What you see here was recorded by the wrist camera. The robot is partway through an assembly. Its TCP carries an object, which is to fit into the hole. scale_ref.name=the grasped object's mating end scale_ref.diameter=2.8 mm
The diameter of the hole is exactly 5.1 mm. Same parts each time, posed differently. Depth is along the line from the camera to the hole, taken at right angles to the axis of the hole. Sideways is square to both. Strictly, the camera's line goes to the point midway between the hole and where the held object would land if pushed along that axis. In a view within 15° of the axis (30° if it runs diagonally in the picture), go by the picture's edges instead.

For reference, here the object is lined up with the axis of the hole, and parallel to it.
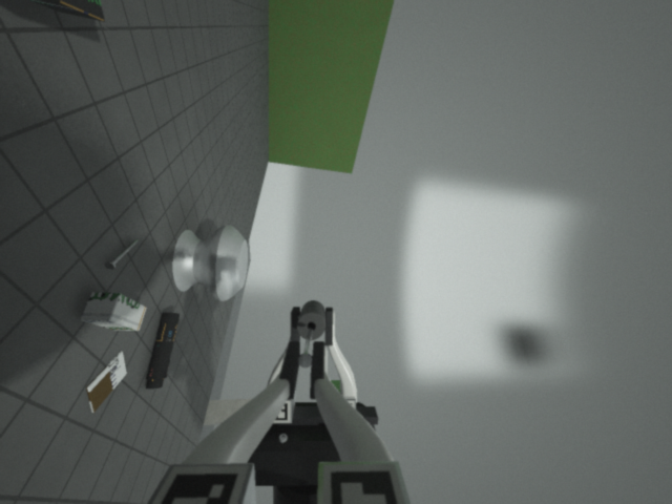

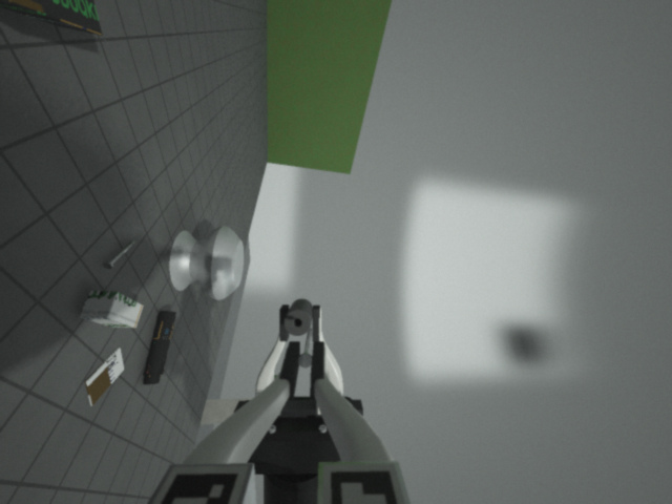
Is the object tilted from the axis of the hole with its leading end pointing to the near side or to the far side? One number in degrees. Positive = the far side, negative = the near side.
0.0

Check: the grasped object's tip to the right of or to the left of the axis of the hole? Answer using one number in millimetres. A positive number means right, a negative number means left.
8

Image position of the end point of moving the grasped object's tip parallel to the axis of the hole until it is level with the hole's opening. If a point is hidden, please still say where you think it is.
(311, 321)

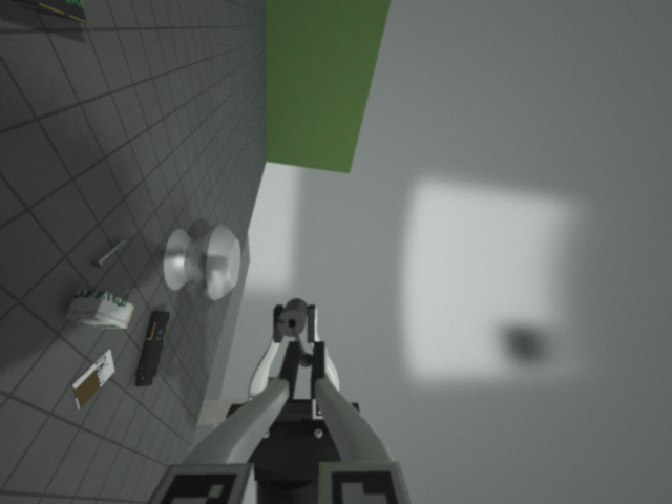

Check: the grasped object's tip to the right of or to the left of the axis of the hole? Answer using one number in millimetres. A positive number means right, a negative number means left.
2

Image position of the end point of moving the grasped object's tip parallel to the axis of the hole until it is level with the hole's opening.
(294, 324)

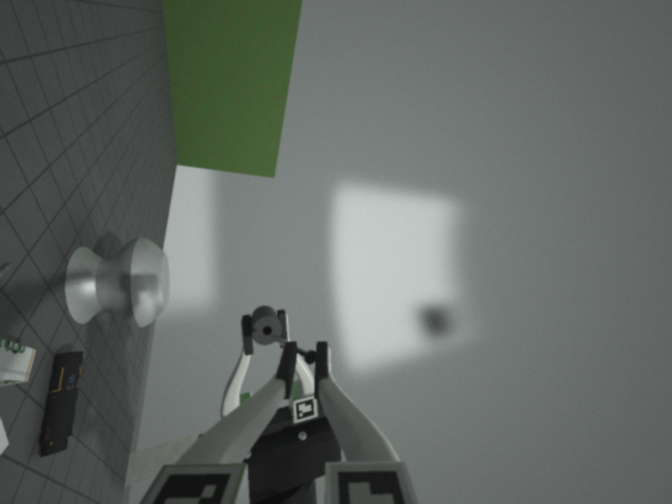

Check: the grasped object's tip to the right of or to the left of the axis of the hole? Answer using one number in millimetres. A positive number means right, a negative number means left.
2

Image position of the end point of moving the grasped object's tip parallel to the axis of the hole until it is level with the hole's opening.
(270, 330)

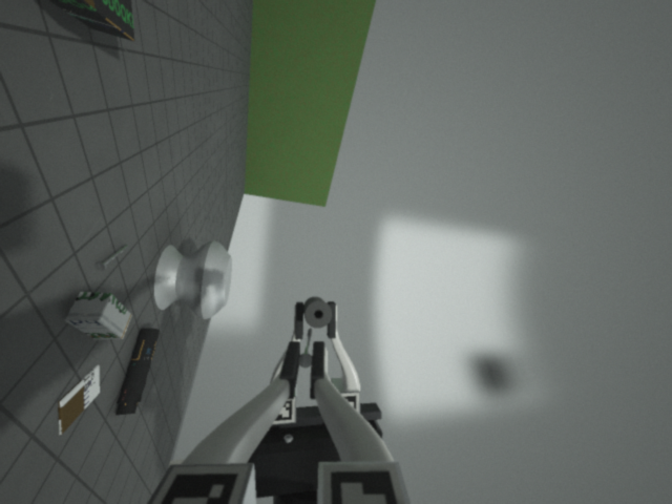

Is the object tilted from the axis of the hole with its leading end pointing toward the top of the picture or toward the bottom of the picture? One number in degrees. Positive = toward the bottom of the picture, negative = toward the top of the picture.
-8.3

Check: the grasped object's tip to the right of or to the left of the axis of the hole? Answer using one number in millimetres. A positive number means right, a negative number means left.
-5

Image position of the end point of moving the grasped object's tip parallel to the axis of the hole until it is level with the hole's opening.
(309, 325)

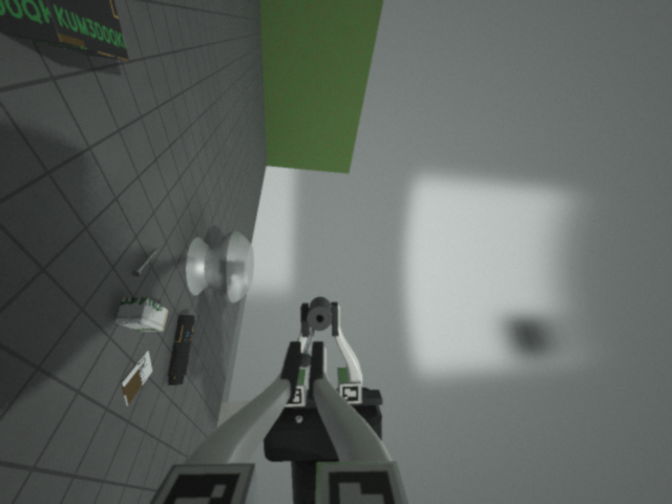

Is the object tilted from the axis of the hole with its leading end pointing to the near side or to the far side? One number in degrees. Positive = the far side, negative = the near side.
0.5

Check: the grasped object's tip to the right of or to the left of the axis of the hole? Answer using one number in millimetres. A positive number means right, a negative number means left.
-3

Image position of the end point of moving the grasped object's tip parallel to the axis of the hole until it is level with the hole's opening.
(315, 316)

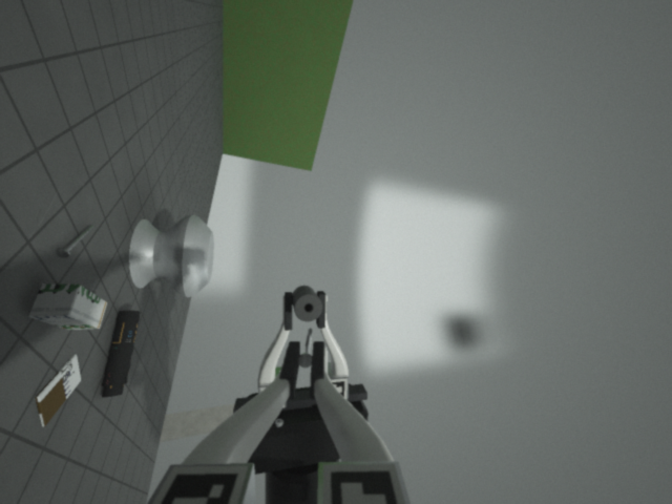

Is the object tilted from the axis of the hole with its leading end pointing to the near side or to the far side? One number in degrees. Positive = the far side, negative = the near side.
3.7

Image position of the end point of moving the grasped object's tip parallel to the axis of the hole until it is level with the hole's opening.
(309, 324)

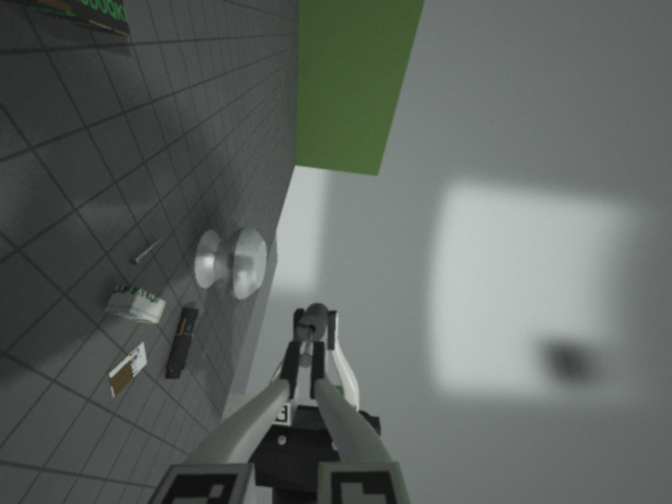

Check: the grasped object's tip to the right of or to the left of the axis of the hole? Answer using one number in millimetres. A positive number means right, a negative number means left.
0

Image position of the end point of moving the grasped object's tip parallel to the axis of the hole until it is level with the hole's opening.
(310, 327)
